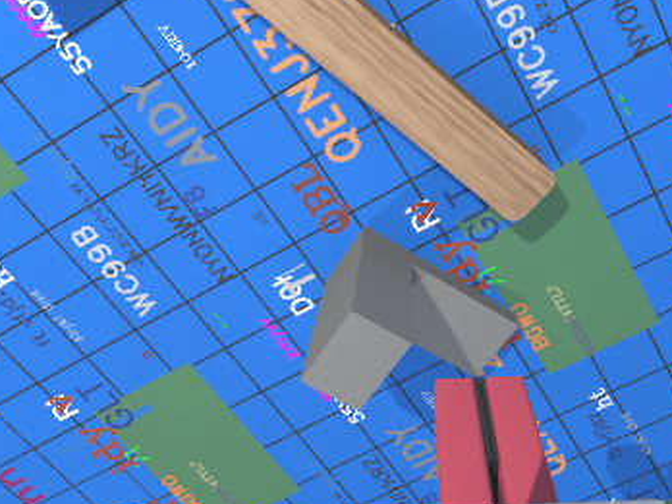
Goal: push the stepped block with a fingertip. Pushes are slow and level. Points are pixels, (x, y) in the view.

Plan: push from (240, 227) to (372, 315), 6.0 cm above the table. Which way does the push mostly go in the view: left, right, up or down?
right

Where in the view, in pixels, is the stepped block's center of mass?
(386, 310)

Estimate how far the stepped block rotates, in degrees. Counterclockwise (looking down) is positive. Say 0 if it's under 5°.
-18
